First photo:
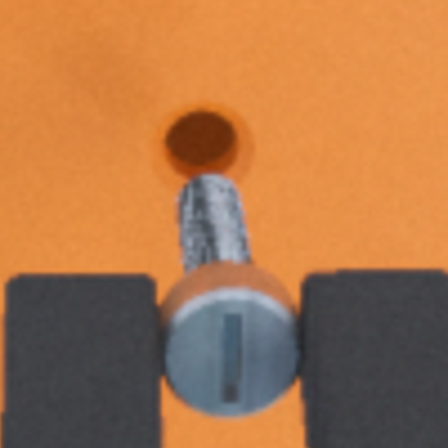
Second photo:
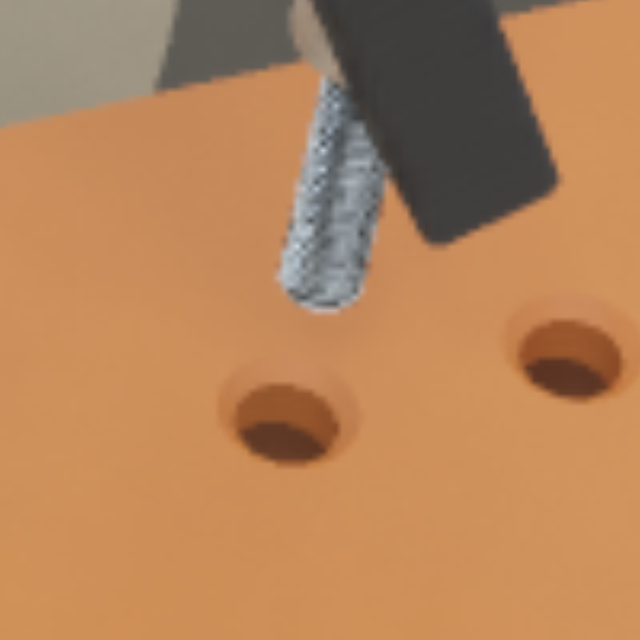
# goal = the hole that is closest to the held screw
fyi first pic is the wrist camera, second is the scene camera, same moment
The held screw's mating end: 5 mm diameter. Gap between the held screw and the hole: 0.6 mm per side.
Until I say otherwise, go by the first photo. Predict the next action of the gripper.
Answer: It's lined up and straight, so slide it straight in.
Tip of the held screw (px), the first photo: (208, 202)
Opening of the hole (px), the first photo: (202, 151)
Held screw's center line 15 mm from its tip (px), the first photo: (220, 283)
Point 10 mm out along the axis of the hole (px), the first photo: (209, 197)
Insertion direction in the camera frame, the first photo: [-0.01, -0.44, 0.90]
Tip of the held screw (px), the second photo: (320, 281)
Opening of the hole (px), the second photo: (288, 411)
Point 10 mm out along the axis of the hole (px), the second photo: (312, 303)
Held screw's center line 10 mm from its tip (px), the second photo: (345, 169)
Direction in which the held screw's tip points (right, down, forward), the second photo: [0.01, 0.60, 0.80]
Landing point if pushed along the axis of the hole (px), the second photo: (291, 408)
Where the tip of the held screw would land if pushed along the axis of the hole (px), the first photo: (200, 148)
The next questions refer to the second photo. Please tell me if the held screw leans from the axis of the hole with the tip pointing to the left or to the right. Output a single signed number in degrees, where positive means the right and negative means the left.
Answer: 0
